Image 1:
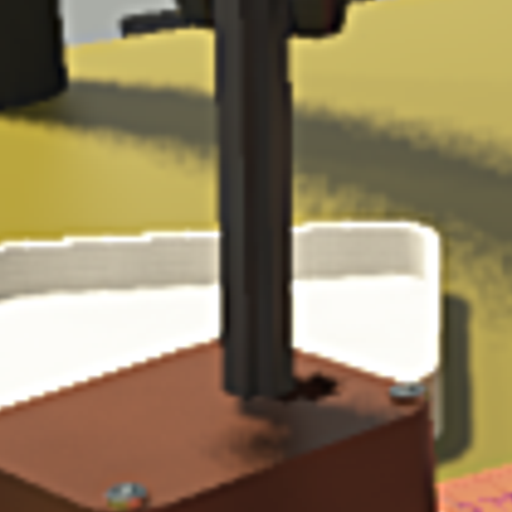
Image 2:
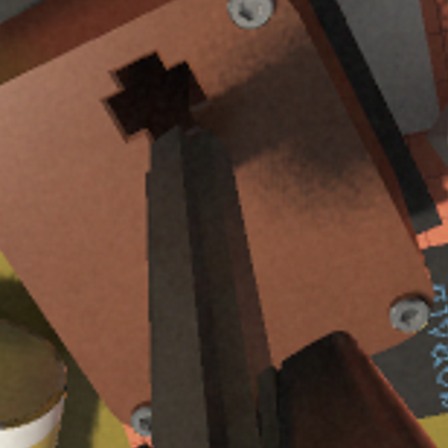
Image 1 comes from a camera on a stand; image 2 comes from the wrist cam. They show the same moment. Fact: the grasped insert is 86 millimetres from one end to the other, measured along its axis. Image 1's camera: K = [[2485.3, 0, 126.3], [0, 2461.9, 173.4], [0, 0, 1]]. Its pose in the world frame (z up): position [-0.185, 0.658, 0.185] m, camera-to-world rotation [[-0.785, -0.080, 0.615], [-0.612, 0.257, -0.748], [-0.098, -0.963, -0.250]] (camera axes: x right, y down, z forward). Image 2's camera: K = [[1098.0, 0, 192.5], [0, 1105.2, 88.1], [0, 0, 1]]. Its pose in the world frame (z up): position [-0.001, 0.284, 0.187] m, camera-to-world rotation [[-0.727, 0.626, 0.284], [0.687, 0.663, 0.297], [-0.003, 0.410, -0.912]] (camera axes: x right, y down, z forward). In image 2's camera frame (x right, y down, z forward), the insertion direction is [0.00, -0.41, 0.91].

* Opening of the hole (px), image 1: (303, 386)
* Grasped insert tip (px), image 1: (258, 388)
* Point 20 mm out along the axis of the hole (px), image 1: (294, 276)
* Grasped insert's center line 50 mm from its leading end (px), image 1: (253, 106)
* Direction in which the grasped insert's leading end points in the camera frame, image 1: [0.03, 0.96, 0.29]
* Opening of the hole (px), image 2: (156, 101)
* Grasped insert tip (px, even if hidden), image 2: (187, 161)
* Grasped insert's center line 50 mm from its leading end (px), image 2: (209, 358)
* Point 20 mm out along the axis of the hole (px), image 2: (151, 165)
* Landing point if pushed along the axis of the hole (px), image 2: (187, 153)
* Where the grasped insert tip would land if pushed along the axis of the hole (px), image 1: (259, 402)

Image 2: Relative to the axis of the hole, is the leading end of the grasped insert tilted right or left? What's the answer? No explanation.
Left

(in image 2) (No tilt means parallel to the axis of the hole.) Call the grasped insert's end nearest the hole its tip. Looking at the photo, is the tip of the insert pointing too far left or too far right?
It's pointing too far left.

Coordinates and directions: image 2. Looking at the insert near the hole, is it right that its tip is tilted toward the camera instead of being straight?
No

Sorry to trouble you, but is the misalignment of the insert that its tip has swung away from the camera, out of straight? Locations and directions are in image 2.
Yes

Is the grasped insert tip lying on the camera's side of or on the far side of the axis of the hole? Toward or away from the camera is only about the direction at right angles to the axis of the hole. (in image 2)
Far side

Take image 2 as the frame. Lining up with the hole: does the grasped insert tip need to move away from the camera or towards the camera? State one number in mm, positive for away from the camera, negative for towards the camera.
-8.5

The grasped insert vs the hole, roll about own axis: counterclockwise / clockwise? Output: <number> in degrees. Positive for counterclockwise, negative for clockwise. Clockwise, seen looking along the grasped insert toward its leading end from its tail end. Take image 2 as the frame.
+10

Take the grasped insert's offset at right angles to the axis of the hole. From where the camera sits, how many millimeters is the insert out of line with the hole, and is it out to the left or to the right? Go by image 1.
7.7 mm, to the left

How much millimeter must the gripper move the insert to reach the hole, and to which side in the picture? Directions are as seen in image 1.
7.7 mm to the right
